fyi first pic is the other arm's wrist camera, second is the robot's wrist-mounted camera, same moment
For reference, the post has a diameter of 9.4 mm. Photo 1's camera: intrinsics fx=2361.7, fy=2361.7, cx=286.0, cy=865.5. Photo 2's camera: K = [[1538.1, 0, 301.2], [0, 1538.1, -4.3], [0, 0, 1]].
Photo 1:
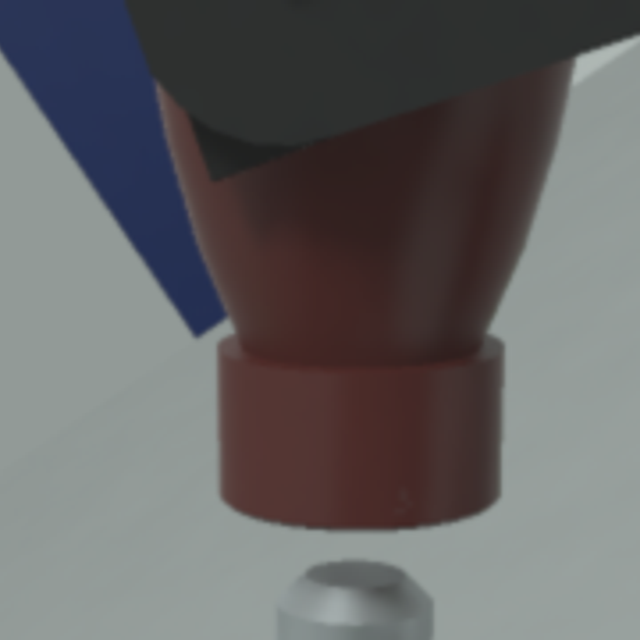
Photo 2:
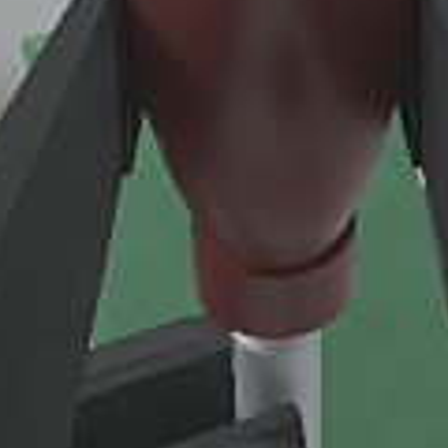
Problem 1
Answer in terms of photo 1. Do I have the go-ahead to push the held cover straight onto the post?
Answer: Yes. It's lined up and straight, so guide it straight on.
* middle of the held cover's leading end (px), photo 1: (359, 496)
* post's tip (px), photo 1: (355, 574)
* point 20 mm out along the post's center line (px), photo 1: (359, 227)
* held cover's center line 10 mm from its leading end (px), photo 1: (360, 323)
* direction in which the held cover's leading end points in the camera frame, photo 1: [0.00, 0.92, 0.39]
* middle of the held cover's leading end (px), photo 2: (274, 279)
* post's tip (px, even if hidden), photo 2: (276, 309)
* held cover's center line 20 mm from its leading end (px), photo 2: (271, 130)
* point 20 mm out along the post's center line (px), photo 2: (272, 166)
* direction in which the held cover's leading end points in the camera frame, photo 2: [0.01, 0.81, 0.59]
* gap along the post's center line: 4.7 mm
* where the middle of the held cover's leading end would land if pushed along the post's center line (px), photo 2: (275, 311)
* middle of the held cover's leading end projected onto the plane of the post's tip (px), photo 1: (358, 574)
